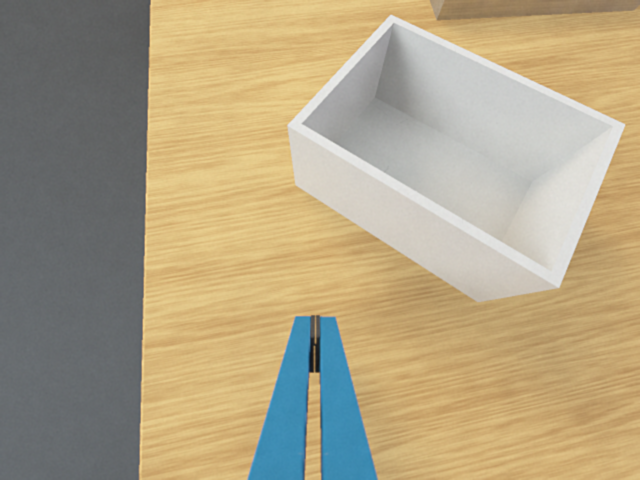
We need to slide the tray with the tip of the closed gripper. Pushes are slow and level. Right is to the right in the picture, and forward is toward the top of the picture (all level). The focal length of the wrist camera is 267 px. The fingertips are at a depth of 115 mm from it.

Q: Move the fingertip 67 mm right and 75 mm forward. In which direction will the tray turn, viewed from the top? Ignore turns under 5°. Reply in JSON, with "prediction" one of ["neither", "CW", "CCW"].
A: {"prediction": "CCW"}
